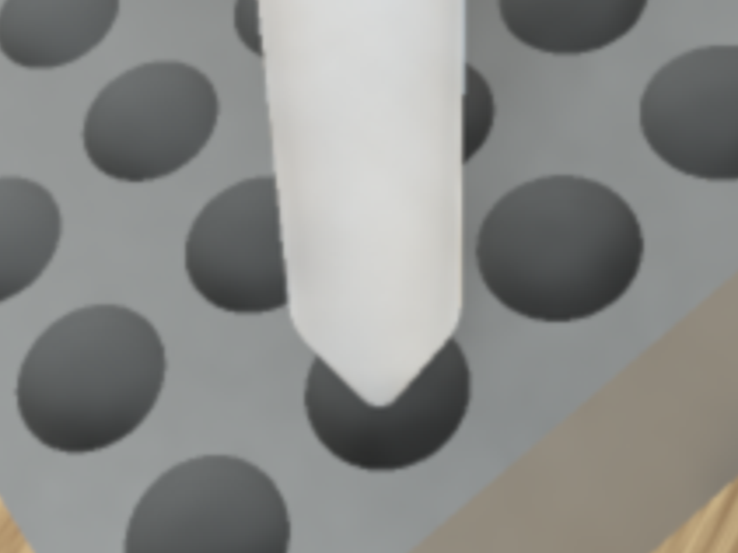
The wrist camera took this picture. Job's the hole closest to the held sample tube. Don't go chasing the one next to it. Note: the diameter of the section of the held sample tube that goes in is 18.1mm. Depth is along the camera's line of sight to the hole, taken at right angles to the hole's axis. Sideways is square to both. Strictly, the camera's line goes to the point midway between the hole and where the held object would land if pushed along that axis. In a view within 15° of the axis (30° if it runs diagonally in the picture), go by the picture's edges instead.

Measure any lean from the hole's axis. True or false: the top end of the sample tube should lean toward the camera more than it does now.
True

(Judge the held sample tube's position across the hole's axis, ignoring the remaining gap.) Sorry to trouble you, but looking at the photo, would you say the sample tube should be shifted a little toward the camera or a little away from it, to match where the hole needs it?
away

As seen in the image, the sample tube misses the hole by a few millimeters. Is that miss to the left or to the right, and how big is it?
To the left, 0.7 mm

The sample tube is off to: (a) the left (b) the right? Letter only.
a

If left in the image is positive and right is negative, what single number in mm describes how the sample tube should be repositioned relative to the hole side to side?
-0.7 mm

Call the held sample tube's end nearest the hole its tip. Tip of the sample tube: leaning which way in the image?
Left
